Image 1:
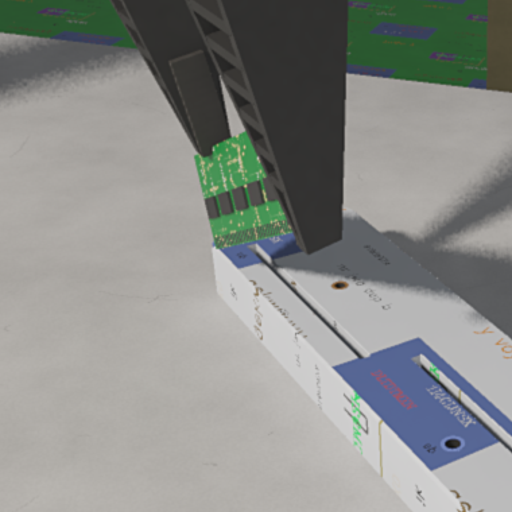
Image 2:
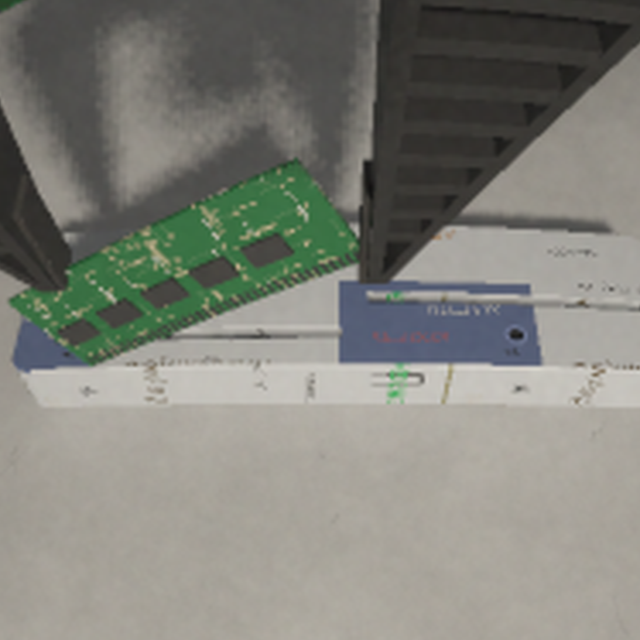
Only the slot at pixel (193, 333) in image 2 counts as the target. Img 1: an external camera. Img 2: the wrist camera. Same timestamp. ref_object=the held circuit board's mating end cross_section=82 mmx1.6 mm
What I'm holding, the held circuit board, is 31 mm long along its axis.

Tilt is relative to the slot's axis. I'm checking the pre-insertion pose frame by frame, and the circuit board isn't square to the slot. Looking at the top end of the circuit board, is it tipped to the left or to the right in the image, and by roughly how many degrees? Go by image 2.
To the left, about 27°

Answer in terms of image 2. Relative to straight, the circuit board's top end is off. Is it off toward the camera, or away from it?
away

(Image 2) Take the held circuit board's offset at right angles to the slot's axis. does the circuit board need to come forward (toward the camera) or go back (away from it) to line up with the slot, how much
back, 19.7 mm

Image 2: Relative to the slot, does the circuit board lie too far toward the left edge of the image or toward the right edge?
It lies too far toward the right edge.

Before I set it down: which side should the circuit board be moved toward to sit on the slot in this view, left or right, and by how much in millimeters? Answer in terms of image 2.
Left, 6.9 millimeters
